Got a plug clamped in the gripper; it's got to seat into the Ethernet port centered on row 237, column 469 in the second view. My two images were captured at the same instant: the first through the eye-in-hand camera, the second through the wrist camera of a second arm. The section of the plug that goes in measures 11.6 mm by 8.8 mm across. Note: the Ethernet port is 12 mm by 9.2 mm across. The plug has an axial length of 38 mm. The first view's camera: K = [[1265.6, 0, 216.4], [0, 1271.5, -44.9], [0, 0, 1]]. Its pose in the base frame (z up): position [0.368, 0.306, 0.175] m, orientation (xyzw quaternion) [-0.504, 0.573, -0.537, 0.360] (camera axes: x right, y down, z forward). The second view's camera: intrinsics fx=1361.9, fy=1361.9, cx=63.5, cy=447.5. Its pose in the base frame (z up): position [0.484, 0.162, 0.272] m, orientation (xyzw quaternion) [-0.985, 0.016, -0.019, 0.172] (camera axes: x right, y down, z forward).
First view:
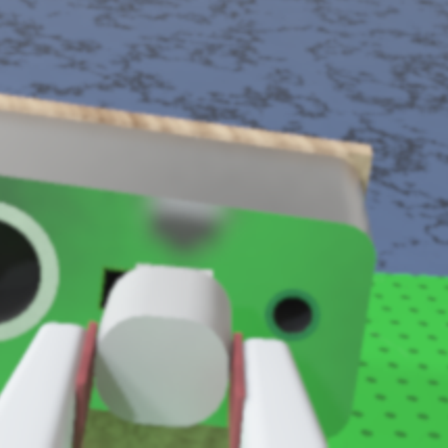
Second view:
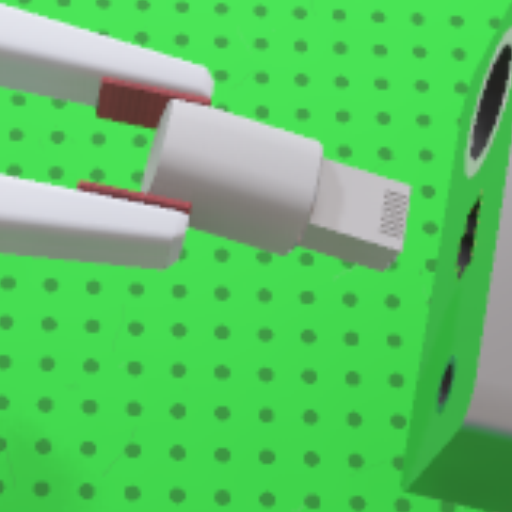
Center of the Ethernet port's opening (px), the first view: [138, 293]
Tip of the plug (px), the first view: [173, 288]
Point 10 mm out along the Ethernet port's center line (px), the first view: [131, 320]
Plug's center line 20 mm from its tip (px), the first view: [167, 327]
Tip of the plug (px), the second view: [398, 229]
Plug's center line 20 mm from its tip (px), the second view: [272, 190]
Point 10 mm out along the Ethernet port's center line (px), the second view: [406, 223]
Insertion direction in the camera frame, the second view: [0.97, 0.23, -0.05]
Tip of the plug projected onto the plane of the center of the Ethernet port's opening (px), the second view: [479, 248]
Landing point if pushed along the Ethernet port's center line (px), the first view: [179, 256]
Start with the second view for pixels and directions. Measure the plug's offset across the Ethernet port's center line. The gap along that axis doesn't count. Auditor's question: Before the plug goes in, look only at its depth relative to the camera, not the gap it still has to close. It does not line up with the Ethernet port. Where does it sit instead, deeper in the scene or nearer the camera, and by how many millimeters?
Nearer the camera, 9.2 mm
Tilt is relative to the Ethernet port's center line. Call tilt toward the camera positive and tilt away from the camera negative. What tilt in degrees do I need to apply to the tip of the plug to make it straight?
+9°
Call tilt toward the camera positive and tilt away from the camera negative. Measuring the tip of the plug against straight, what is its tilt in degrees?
-9°
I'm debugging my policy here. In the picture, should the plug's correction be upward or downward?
Upward
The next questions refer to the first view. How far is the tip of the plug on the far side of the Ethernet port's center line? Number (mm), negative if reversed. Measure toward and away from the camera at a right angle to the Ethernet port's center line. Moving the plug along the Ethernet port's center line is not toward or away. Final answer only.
-7.6
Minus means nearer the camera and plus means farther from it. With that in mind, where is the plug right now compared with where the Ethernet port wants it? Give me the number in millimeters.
-7.6 mm
